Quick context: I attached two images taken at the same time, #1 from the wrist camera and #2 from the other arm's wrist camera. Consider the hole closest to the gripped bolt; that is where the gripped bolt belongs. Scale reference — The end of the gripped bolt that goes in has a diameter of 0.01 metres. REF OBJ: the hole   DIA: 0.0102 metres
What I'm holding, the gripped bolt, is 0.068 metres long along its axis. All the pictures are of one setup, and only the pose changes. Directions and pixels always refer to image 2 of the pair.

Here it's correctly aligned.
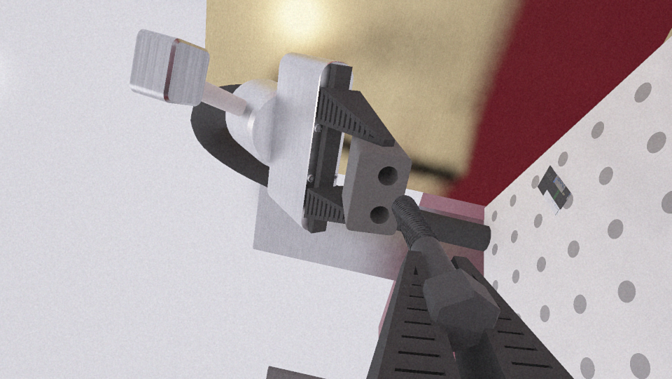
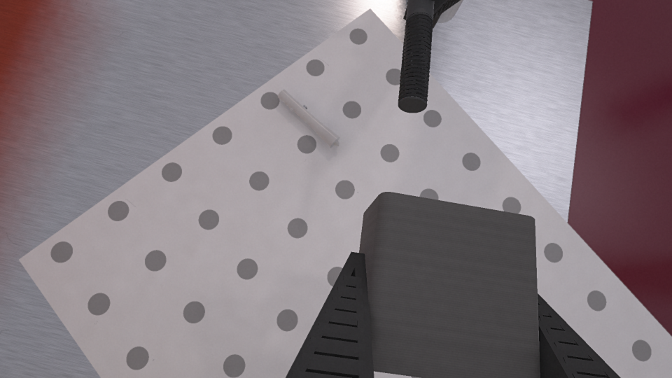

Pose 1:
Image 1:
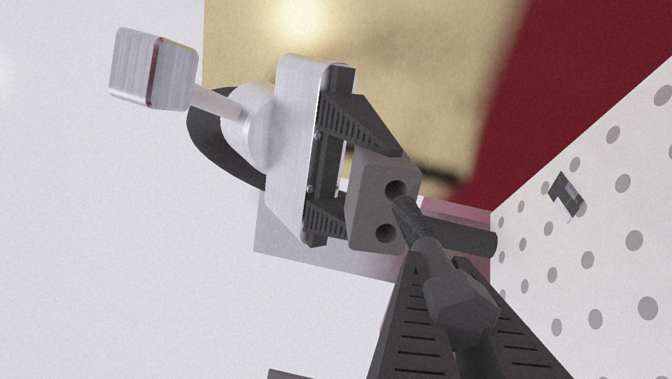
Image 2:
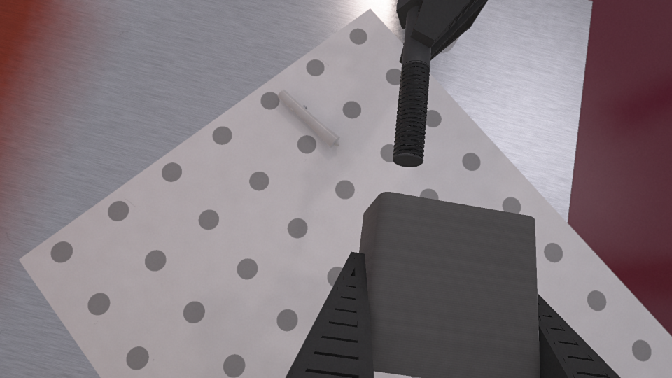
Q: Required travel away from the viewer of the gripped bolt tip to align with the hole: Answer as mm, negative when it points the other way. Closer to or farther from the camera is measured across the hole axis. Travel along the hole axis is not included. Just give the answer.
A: 0.0
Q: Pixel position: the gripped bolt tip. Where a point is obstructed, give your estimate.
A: (407, 161)

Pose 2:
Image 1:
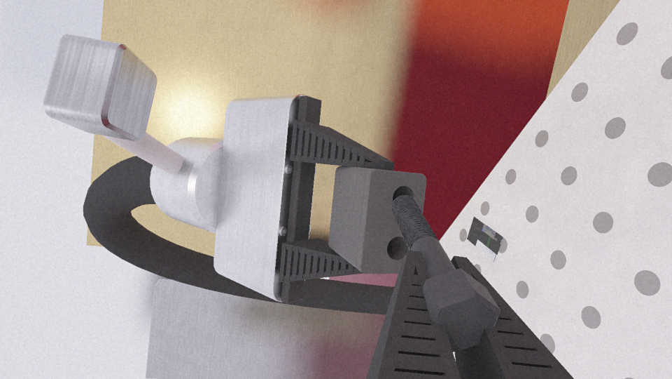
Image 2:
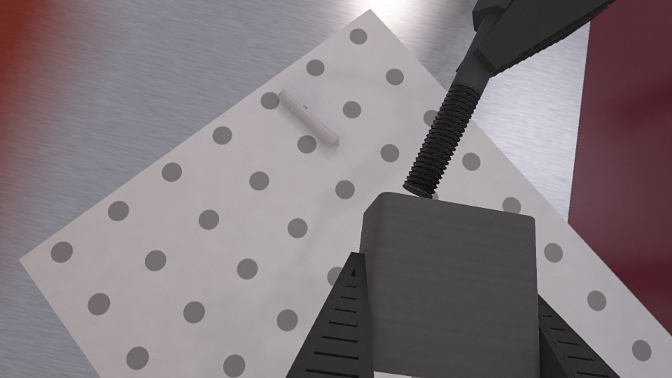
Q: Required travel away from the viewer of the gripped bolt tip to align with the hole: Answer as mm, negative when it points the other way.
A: 2.0
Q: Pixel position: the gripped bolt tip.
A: (416, 193)
